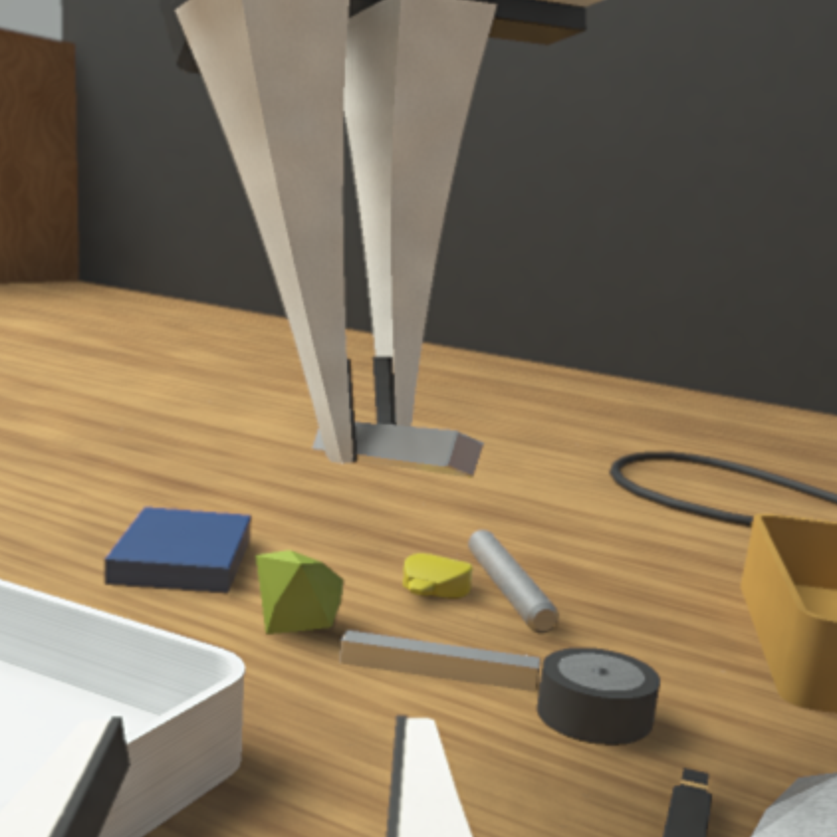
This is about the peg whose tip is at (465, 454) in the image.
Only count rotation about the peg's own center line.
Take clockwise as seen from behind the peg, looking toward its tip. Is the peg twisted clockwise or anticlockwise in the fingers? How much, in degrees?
Anticlockwise, 24.9°

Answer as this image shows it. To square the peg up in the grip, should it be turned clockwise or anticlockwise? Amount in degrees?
Anticlockwise, 24.9°

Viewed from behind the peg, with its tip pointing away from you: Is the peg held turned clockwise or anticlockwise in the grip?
Anticlockwise
